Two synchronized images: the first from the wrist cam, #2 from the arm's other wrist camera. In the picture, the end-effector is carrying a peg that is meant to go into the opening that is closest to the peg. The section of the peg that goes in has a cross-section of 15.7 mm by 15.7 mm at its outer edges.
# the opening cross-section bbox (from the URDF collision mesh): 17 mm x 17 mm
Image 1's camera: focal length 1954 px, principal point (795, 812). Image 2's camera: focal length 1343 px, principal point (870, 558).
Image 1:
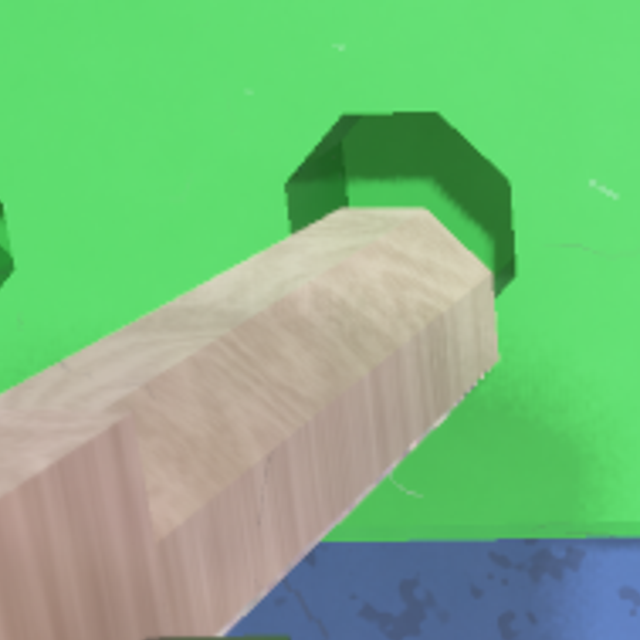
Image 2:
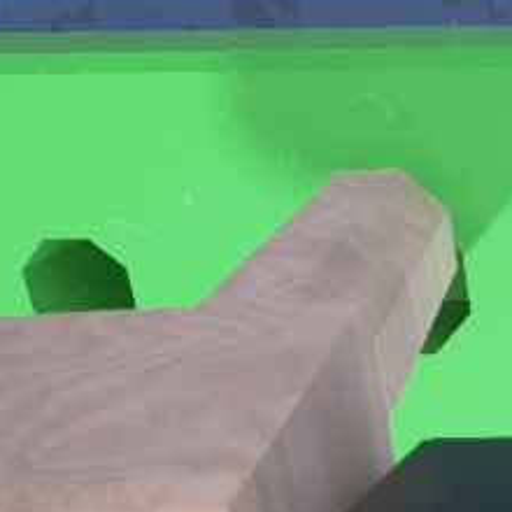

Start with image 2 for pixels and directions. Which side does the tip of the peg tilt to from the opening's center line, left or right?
left

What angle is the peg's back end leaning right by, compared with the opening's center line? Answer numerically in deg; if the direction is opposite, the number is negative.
8.1

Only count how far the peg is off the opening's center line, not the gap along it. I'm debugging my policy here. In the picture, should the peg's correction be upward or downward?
Downward

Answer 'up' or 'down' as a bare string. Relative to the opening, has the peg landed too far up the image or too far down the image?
up
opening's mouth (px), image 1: (401, 230)
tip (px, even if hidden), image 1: (398, 312)
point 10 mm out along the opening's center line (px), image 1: (380, 255)
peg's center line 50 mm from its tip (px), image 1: (121, 520)
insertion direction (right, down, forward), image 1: [-0.02, -0.45, 0.89]
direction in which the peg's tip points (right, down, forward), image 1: [0.12, -0.45, 0.89]
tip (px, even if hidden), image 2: (381, 240)
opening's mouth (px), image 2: (392, 284)
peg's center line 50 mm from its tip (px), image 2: (281, 383)
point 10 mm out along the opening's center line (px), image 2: (365, 308)
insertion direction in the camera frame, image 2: [-0.02, -0.45, 0.89]
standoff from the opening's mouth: 2.5 mm
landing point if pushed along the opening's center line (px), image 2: (388, 235)
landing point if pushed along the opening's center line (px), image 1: (403, 305)

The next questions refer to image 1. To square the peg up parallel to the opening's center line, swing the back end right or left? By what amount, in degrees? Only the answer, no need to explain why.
right, 8.1°

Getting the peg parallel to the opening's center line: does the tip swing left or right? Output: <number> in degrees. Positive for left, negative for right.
8.1
